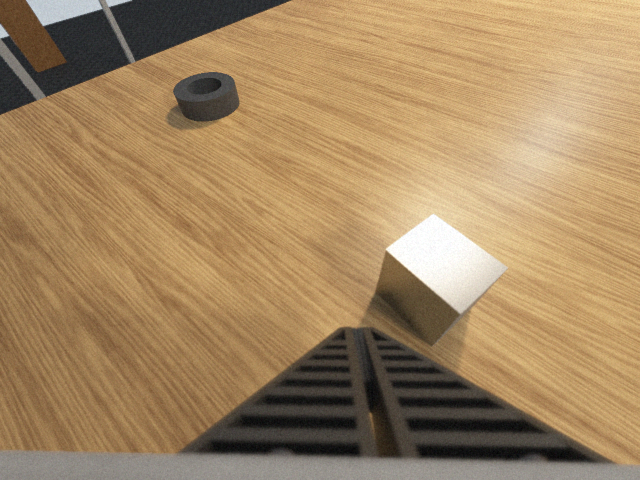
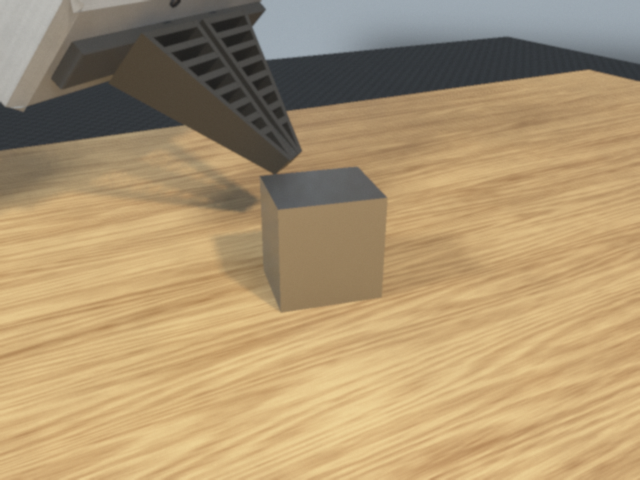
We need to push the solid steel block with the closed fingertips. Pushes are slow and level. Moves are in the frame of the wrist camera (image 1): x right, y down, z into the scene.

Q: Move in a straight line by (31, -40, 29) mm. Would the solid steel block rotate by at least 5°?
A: Yes.

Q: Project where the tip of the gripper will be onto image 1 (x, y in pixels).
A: (412, 238)
